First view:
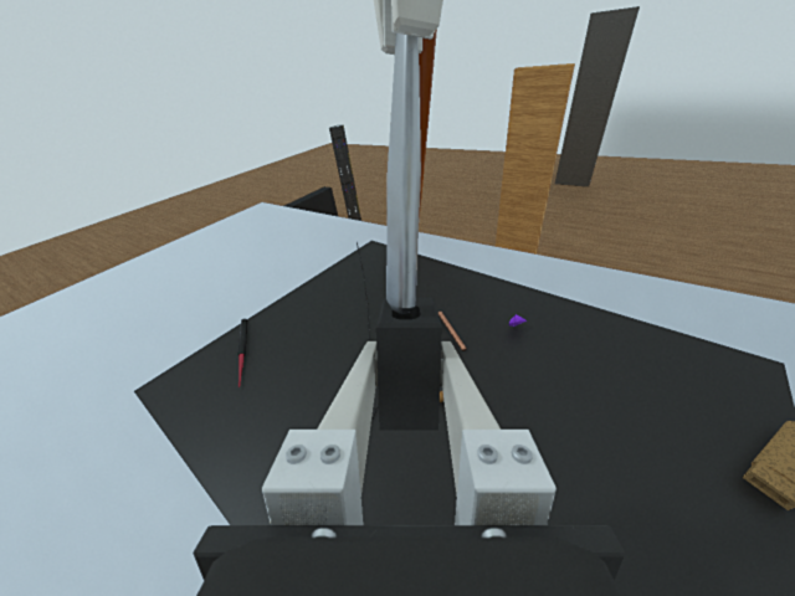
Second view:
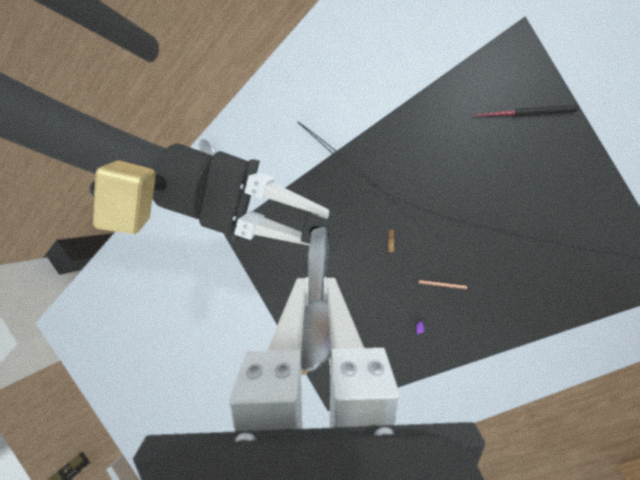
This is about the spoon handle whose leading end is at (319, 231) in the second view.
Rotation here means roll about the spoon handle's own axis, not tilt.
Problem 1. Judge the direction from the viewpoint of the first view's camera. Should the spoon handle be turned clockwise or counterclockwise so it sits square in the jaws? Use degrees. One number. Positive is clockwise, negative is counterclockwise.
18
